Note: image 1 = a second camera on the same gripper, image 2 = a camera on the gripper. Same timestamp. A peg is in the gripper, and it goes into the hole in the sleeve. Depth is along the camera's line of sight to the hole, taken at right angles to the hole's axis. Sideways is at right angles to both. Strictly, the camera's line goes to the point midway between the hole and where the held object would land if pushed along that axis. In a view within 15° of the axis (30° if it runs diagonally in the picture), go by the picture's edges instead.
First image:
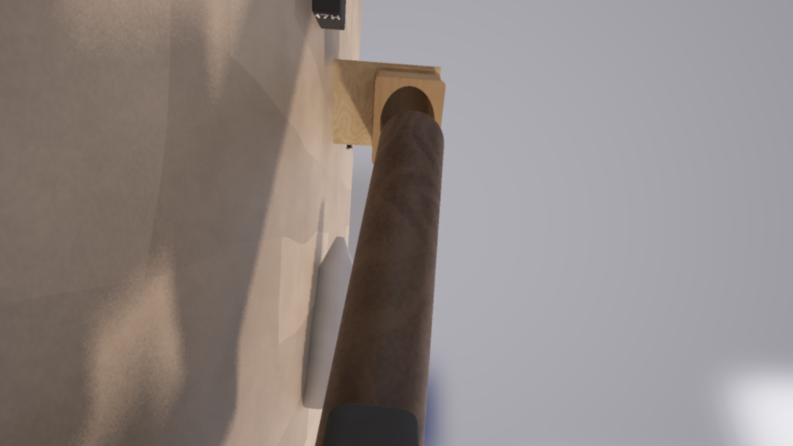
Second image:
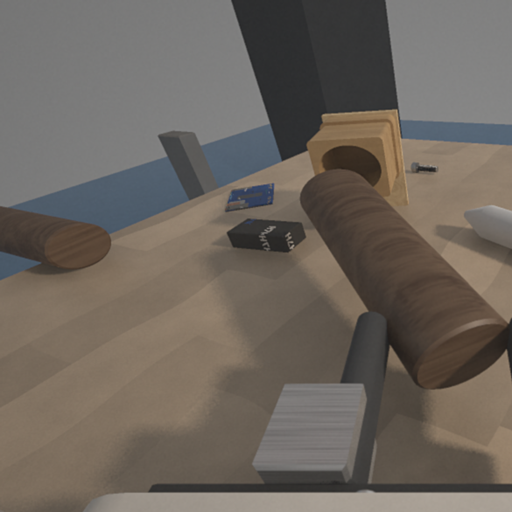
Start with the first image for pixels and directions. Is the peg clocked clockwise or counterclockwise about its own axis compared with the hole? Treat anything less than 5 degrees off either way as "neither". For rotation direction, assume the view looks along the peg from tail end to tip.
neither
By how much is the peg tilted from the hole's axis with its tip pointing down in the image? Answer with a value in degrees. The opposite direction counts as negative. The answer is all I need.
-29
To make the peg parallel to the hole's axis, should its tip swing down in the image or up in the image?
Down
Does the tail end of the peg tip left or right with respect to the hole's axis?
Left
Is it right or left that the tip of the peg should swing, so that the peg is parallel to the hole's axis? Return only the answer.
Left
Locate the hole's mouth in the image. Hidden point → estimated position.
(407, 125)
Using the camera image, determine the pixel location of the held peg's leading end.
(411, 144)
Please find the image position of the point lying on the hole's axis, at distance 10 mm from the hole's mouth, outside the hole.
(408, 129)
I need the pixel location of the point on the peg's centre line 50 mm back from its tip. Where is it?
(397, 240)
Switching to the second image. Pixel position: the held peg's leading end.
(335, 195)
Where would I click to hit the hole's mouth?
(350, 170)
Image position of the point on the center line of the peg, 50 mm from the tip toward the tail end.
(368, 236)
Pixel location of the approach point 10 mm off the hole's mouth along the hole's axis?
(347, 175)
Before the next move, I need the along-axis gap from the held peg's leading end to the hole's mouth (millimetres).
42.9 mm
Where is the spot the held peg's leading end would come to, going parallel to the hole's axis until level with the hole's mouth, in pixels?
(350, 170)
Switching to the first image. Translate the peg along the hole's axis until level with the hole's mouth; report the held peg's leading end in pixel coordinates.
(407, 125)
